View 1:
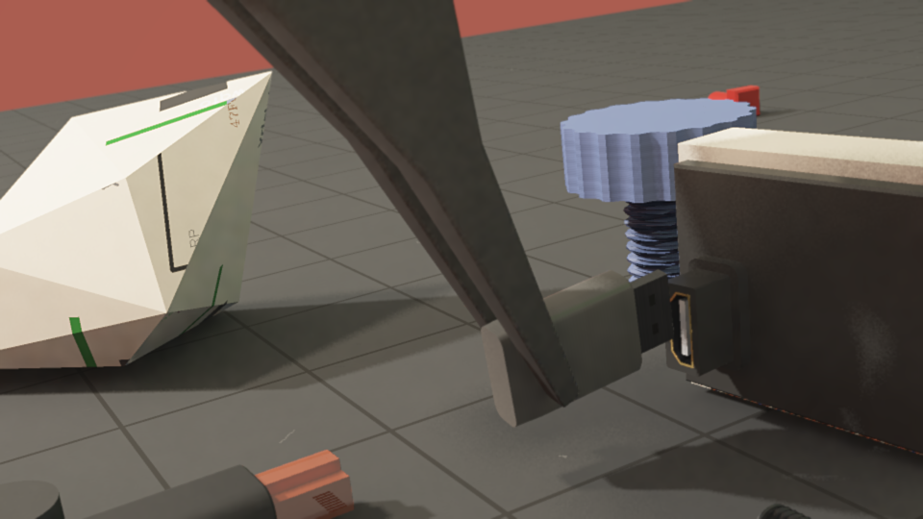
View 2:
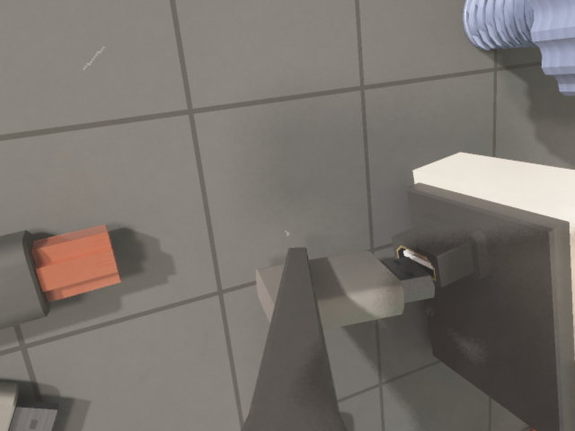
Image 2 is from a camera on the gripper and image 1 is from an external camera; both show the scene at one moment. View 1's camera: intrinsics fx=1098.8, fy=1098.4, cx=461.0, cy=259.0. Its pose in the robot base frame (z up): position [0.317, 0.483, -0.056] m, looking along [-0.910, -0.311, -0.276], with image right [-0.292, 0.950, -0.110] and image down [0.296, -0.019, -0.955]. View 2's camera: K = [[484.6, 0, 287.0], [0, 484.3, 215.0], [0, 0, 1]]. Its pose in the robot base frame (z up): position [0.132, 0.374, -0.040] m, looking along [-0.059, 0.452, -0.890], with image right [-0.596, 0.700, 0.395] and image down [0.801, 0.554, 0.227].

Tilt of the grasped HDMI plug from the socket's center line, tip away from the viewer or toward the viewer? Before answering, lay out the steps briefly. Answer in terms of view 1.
If it were straight, the grasped HDMI plug would be seen about 46° from end-on
It's seen about 59° from end-on
Its tail end leans 59 - 46 = 13° away from the viewer, so its tip points toward the viewer
So: toward
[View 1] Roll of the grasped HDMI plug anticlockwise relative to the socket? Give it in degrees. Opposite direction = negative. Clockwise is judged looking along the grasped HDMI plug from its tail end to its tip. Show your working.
Across its tip, its midline runs from (660, 269) to (667, 333)
Matched to the socket, that would run from (658, 268) to (670, 334)
So it's rolled about 6° clockwise
So: -6
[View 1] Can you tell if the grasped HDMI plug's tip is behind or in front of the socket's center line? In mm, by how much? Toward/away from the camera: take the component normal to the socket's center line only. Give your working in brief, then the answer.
View 1: tip at (664, 302), socket at (680, 329)
View 2: tip at (419, 273), socket at (414, 261)
Let g be the gap along the axis, d the offset away from view 1's camera, and s the offset downward in view 1
s ≈ -6.0 mm
In view 1 it looks 0.7 mm out along the axis: 0.72 g + 0.69 d + 0.01 s = 0.7
In view 2 it looks 3.2 mm across the axis (down is positive): -1.0 d - 0.07 s = 3.2
Solving: g = 3.7 mm, d = -2.8 mm
So: 2.8 mm in front
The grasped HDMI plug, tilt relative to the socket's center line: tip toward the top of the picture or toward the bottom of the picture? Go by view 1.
up
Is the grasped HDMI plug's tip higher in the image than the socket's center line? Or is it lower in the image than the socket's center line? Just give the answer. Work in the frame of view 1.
higher
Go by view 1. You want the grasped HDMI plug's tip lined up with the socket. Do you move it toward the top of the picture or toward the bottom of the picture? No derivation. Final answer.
down
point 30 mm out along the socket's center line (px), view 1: (567, 377)
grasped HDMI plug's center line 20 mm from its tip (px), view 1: (578, 341)
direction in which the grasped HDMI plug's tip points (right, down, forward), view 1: [0.86, -0.35, 0.37]
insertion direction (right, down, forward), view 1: [0.78, -0.25, 0.57]
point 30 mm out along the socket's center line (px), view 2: (310, 308)
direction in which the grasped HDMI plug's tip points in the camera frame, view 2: [0.96, -0.13, 0.24]
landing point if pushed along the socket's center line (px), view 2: (432, 268)
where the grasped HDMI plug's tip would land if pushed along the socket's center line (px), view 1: (677, 296)
